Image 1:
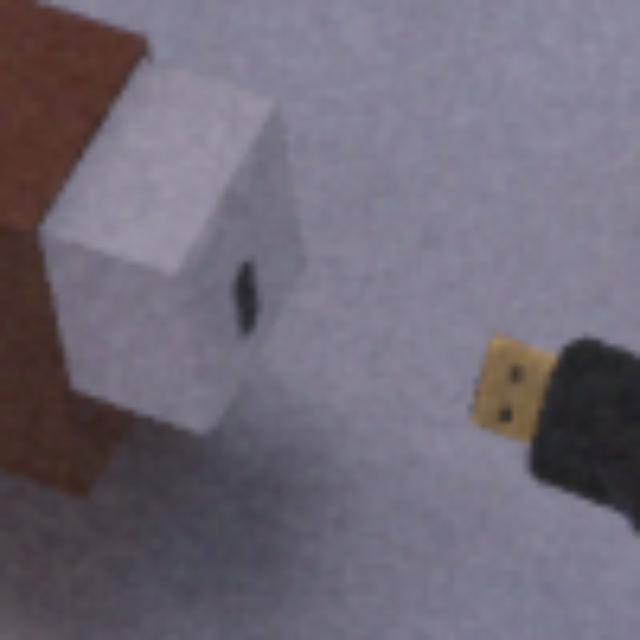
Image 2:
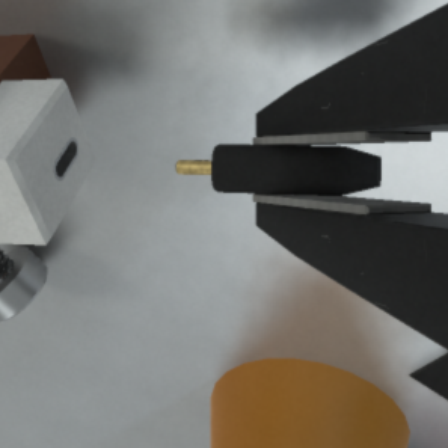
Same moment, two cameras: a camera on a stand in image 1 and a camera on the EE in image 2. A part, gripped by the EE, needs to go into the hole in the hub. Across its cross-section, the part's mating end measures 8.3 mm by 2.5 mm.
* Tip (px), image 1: (482, 377)
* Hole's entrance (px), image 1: (246, 297)
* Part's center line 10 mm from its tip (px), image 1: (586, 417)
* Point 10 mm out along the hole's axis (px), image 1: (349, 332)
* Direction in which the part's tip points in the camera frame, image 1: [-0.90, -0.29, 0.33]
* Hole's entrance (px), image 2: (66, 158)
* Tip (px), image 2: (183, 167)
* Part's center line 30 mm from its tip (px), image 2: (354, 171)
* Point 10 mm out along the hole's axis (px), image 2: (115, 158)
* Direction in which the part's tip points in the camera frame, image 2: [-0.97, -0.02, 0.24]
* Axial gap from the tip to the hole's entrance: 23 mm
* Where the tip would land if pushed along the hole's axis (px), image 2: (65, 166)
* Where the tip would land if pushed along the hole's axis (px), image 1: (240, 296)
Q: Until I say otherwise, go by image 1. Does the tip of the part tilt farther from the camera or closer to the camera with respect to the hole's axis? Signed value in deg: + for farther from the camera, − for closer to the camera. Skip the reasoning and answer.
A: 0
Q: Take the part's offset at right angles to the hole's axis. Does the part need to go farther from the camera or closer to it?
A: Farther from the camera, by 1 mm.
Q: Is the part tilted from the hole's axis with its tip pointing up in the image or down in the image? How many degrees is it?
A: Up, 2 degrees
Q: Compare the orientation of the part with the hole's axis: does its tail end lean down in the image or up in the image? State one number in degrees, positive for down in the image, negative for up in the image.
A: 2
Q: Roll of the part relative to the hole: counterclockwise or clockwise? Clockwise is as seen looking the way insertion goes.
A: Clockwise
